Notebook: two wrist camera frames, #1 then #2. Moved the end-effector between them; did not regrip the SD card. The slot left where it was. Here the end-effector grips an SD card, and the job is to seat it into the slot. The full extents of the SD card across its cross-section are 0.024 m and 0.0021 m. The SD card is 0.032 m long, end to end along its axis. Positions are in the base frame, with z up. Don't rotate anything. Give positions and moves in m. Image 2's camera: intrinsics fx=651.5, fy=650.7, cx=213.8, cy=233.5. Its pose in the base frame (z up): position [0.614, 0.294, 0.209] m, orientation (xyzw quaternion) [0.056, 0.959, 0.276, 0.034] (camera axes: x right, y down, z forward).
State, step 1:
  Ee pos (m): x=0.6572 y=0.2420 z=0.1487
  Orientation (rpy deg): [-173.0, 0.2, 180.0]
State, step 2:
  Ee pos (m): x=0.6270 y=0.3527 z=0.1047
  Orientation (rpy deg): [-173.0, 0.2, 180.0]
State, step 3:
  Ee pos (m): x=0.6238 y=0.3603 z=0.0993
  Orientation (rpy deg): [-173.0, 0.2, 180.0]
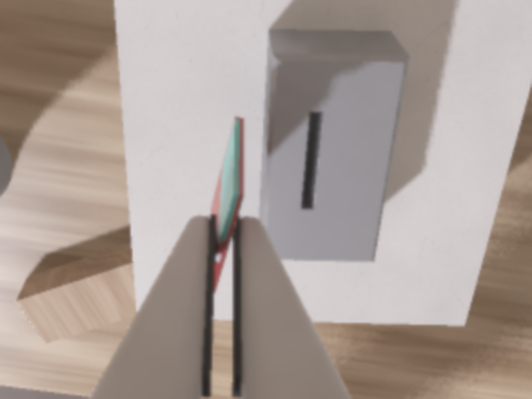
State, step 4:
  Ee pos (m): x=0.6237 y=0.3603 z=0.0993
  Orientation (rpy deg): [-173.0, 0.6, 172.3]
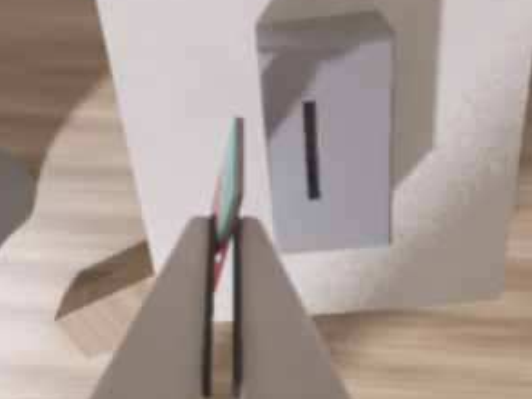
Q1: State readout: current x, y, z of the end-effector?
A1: x=0.6237 y=0.3603 z=0.0993
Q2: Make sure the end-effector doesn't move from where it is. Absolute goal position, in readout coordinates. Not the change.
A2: x=0.6237 y=0.3603 z=0.0993
